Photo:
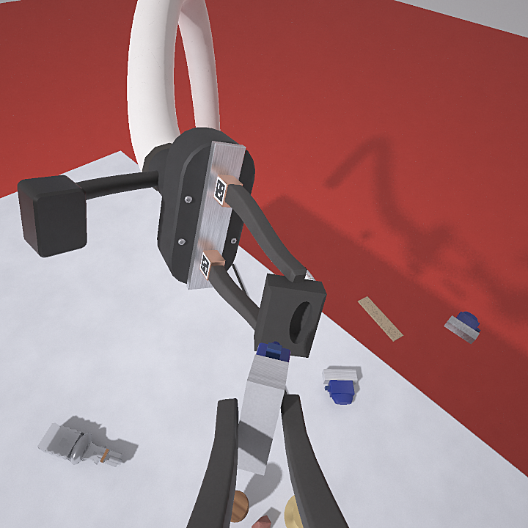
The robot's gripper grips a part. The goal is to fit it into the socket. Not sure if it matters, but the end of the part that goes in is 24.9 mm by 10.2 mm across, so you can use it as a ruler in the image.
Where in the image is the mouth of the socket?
x=301, y=323

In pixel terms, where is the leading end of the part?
x=272, y=359

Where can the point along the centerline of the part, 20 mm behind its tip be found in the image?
x=265, y=391

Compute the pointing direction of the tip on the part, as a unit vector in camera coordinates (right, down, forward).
[0.17, -0.37, 0.92]

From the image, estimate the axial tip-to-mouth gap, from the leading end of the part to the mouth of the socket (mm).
29.3

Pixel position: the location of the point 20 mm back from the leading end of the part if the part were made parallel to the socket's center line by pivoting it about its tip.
x=276, y=393

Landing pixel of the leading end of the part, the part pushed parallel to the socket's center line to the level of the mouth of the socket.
x=268, y=321

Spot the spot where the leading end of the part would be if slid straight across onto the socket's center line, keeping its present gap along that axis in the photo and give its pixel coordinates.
x=310, y=360

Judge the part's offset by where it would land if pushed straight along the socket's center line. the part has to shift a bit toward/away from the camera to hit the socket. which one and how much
away, 4.0 mm

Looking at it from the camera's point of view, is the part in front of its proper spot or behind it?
front

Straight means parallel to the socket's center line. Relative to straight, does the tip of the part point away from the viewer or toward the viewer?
away

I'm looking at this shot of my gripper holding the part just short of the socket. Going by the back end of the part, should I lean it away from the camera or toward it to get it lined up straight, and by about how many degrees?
Away from the camera, 4°

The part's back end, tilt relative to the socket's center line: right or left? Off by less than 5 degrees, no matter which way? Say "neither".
Left

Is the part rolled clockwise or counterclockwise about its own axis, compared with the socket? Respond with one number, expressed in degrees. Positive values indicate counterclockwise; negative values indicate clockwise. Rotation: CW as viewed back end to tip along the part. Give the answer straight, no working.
1

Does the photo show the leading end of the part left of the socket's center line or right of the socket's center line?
Left

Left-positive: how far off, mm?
16.0 mm

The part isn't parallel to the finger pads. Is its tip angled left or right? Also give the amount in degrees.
12 degrees right

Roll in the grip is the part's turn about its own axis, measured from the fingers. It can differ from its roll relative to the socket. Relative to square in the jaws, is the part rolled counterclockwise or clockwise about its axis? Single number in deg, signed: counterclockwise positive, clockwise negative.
-13
